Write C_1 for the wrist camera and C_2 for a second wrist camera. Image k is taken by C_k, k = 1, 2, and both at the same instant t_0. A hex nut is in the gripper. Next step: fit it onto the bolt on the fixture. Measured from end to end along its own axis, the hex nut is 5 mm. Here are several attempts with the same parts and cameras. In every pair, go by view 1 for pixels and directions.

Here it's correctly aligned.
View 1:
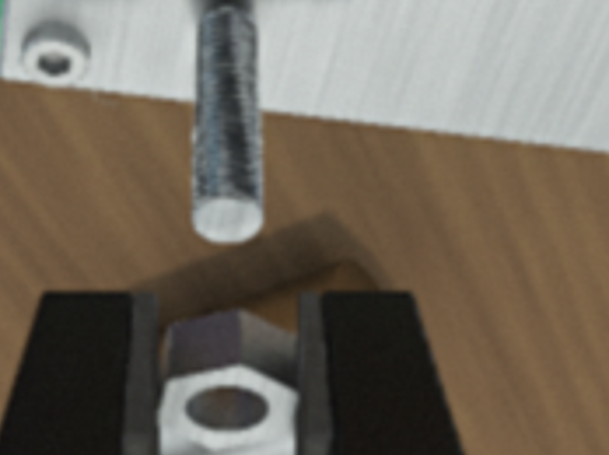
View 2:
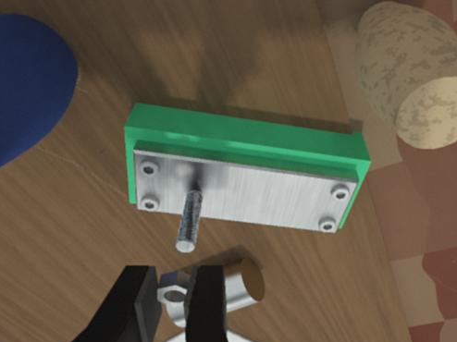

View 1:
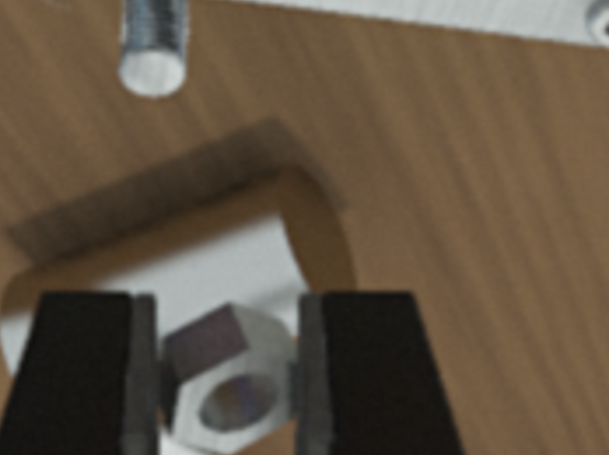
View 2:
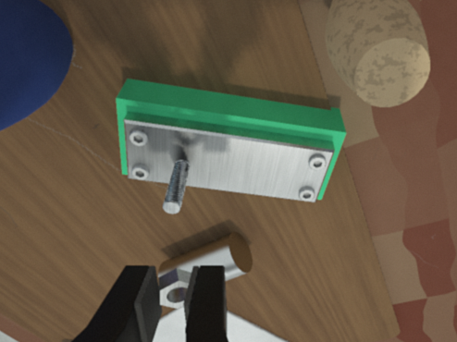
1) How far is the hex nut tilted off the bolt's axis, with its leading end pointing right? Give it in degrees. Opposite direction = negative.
-18

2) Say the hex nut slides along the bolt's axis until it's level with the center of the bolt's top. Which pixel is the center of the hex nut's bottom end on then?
(218, 91)

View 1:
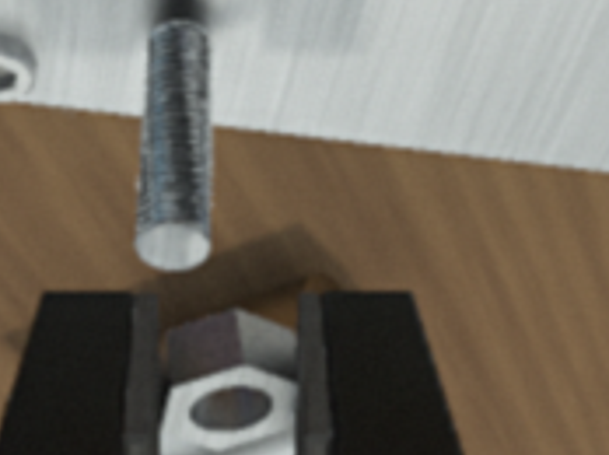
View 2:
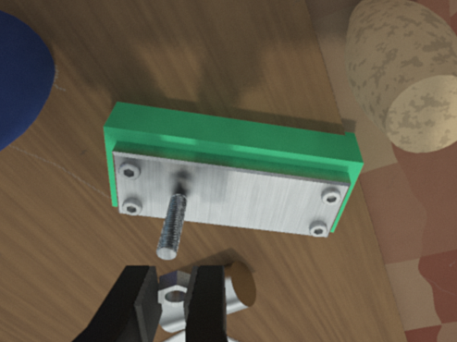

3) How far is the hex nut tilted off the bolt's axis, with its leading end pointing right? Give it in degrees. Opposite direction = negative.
-7

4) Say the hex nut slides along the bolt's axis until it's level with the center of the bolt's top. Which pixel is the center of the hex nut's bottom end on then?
(222, 272)

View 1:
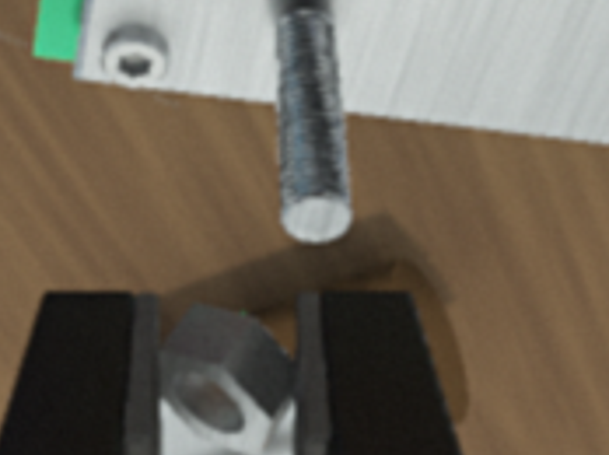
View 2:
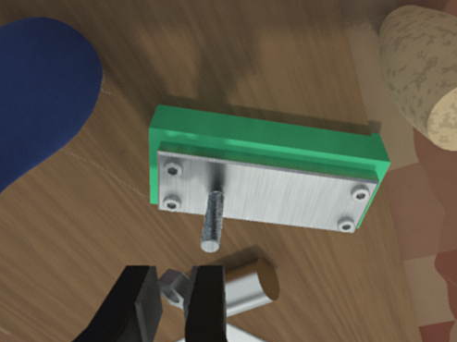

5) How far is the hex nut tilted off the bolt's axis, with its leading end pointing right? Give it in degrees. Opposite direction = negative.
31

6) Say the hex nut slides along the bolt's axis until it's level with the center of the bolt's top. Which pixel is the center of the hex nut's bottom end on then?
(243, 209)

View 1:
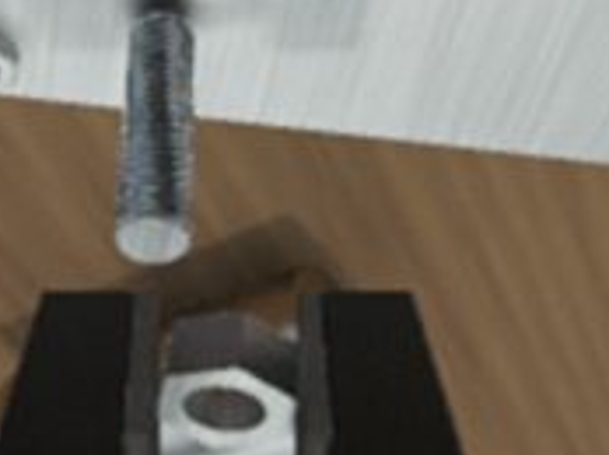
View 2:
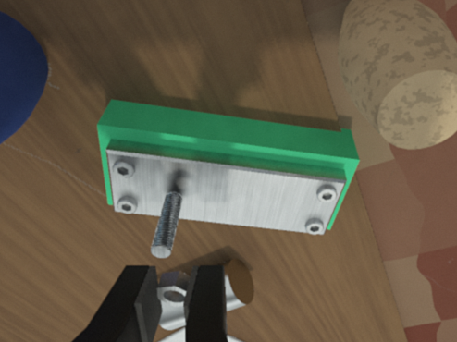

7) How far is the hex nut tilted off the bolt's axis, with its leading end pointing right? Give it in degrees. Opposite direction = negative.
6

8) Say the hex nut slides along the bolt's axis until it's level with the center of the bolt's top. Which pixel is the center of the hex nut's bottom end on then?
(231, 271)

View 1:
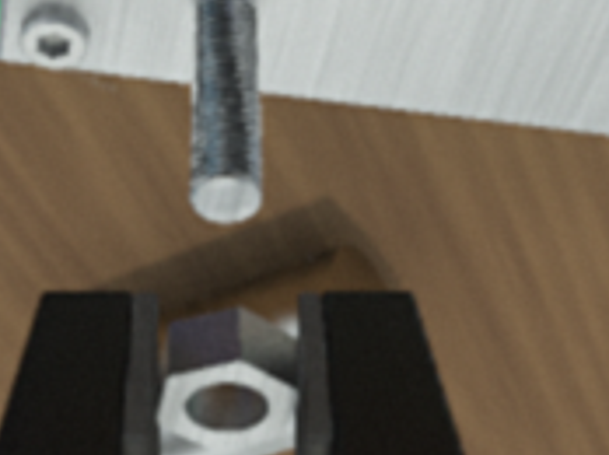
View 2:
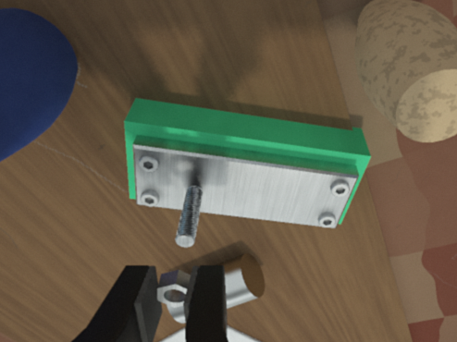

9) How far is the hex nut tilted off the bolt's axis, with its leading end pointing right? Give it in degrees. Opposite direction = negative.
0

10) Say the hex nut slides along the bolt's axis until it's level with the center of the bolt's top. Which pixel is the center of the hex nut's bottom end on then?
(227, 209)
